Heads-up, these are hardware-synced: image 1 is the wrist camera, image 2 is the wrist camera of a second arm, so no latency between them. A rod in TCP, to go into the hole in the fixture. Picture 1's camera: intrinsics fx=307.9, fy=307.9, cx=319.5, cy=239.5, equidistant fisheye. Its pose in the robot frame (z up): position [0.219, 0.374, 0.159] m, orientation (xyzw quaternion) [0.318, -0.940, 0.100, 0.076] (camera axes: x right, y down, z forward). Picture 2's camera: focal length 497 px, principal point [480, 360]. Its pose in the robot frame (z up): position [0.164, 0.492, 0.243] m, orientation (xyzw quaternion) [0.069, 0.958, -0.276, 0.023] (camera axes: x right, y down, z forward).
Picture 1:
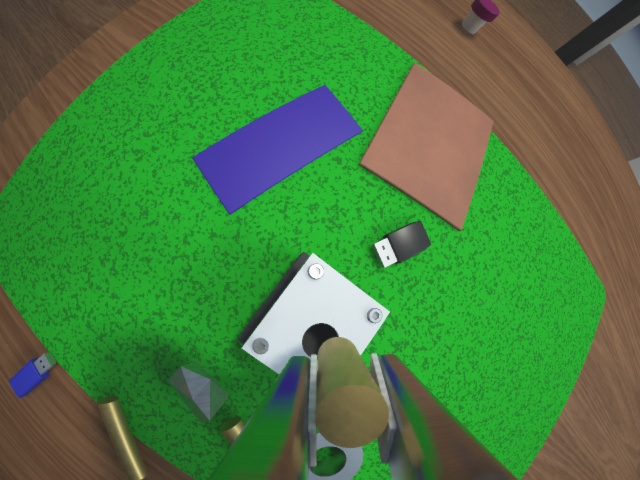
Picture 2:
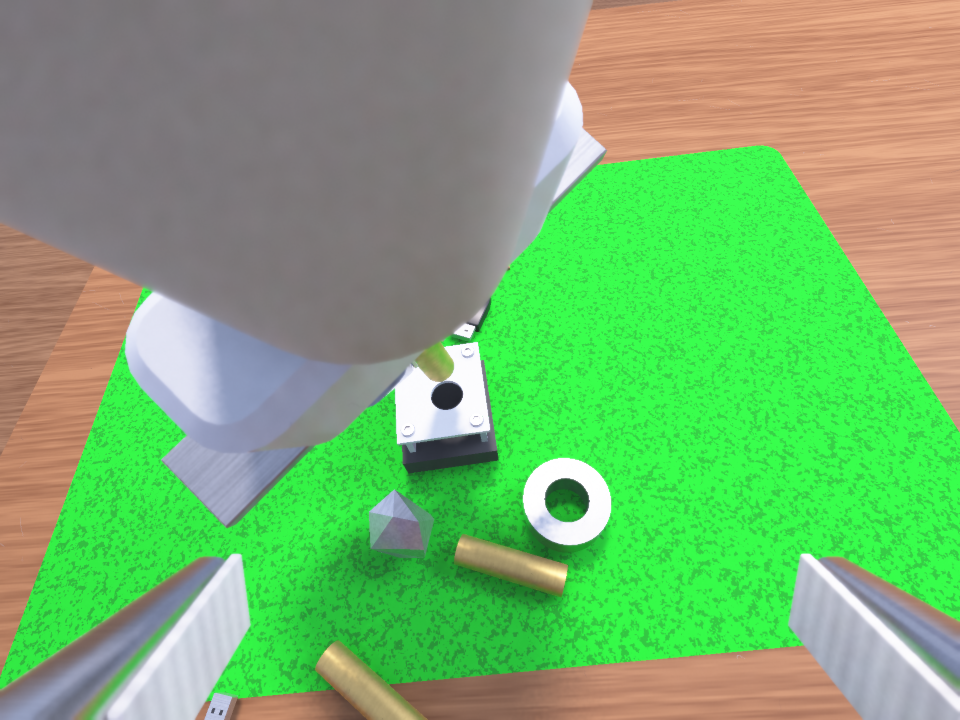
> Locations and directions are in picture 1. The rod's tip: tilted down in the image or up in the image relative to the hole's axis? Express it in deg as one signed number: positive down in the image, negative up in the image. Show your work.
Tip at [337, 356]
30 mm back along its center line: [345, 385]
If it were straight, that would be at [370, 382]
The difference has a component of 1.2 px down in the image
At about 3.81 px/mm, that's 1.2 / 3.81 = 0.3 mm
Its tail end leans asin(0.3 / 30) = 1° that way, so its tip points up in the image
Answer: -1
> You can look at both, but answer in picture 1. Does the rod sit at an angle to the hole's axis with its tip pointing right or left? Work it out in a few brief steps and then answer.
Tip at [337, 356]
30 mm back along its center line: [345, 385]
If it were straight, that would be at [370, 382]
The difference has a component of 24.5 px left
At about 3.97 px/mm, that's 24.5 / 3.97 = 6.2 mm
Its tail end leans asin(6.2 / 30) = 12° that way, so its tip points right
Answer: right
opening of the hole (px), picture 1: [320, 341]
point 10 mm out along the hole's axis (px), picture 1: [326, 346]
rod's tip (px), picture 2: [439, 367]
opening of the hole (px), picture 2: [446, 395]
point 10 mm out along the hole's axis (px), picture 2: [443, 384]
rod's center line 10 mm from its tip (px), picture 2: [432, 358]
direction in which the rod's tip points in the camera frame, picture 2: [0.22, 0.38, 0.90]
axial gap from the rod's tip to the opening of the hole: 25.7 mm
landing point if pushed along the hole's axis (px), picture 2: [447, 395]
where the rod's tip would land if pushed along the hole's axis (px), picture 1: [321, 342]
